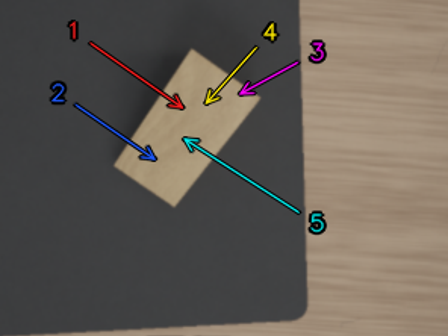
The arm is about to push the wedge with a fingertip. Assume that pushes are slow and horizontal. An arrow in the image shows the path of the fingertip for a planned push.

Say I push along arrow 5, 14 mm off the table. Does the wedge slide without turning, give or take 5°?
No
